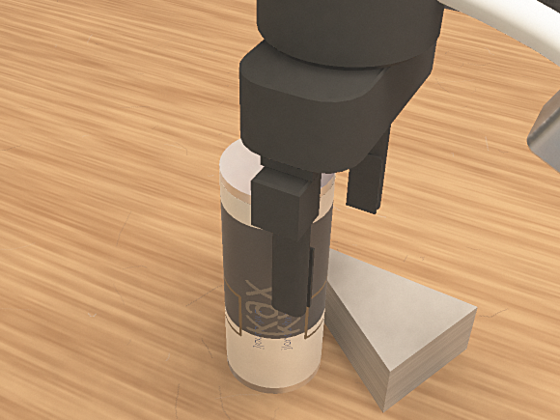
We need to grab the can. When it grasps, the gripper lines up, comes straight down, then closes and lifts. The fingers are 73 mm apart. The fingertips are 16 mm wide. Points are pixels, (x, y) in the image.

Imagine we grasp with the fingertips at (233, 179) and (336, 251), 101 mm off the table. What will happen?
It's held firmly, and lifts cleanly.
